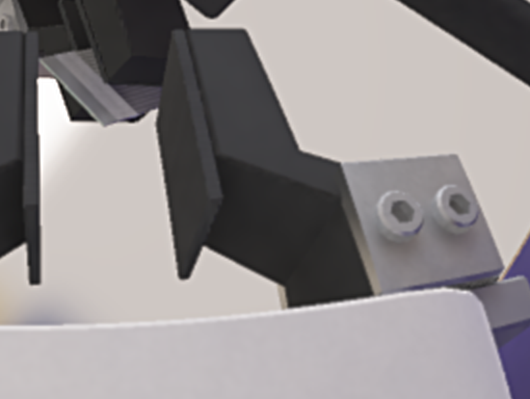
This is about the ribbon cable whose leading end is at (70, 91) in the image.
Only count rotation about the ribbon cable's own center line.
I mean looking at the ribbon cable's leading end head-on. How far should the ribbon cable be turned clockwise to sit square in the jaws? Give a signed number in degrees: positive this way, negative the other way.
18.2
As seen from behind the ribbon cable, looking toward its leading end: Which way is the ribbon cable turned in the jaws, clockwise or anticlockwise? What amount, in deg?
Clockwise, 18.2°
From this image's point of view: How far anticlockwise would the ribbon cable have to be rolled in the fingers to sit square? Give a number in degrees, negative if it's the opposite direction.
-18.2
